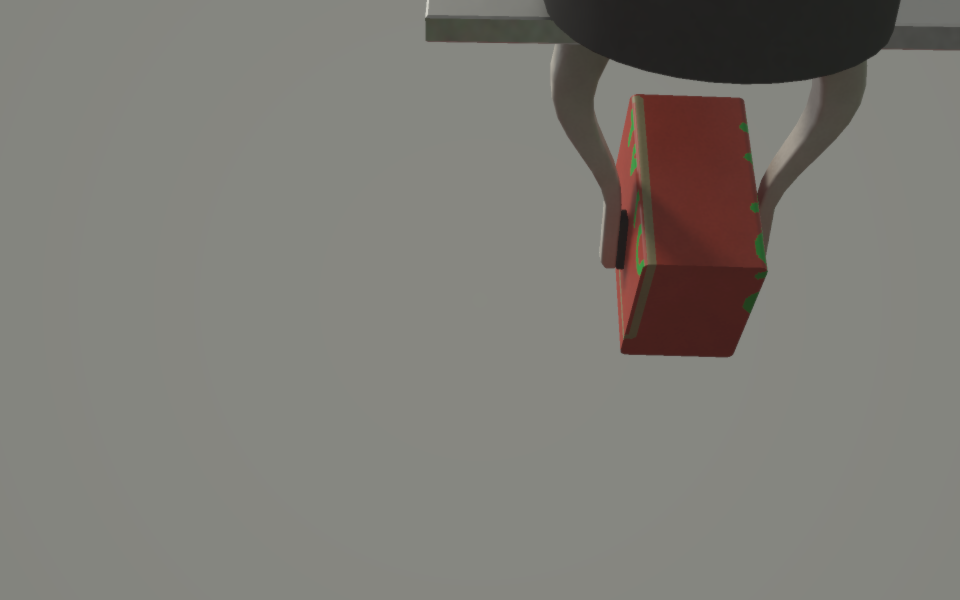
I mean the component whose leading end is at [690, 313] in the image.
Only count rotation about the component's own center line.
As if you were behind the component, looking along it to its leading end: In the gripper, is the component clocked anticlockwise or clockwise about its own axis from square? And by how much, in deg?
Anticlockwise, 2°
